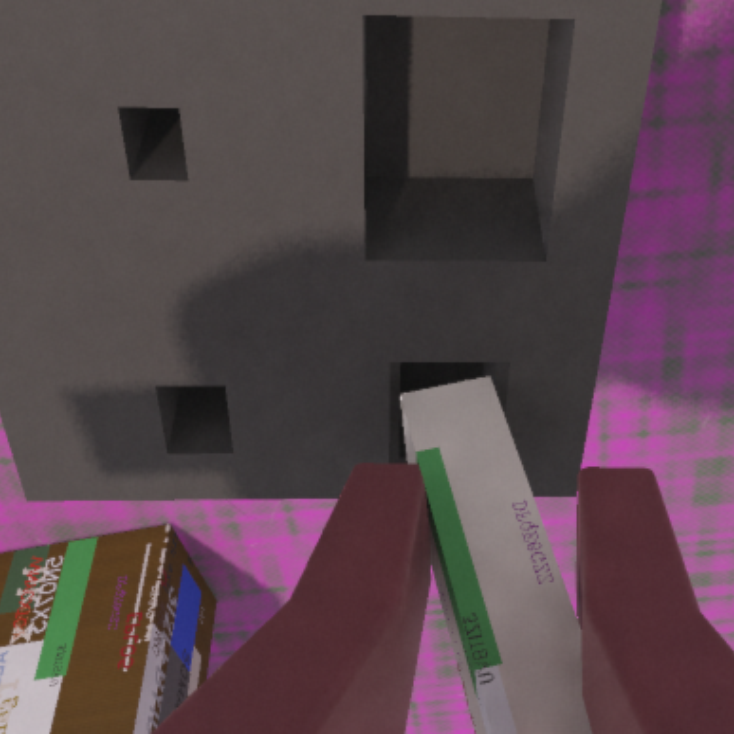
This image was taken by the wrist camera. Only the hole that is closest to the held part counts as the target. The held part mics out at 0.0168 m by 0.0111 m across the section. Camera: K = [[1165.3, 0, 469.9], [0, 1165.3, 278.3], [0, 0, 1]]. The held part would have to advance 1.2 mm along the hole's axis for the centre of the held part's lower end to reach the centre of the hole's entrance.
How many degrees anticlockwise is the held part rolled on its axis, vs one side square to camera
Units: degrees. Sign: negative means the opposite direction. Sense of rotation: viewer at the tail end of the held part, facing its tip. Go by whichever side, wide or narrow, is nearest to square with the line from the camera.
-8
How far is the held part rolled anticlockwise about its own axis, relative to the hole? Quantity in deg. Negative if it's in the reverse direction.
+5
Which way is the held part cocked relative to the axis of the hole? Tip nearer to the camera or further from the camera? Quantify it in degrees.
1 degree nearer
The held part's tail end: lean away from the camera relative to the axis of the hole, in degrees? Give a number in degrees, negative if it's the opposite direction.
+1
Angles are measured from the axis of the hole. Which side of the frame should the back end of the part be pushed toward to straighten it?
Left
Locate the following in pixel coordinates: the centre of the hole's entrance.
(447, 419)
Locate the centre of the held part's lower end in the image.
(447, 427)
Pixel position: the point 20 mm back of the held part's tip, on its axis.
(487, 558)
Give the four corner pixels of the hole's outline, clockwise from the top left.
(400, 370), (498, 370), (489, 465), (399, 466)
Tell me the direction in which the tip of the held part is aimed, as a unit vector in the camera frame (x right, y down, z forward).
[-0.24, -0.64, 0.73]
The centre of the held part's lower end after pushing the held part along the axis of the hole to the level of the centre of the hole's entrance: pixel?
(447, 420)
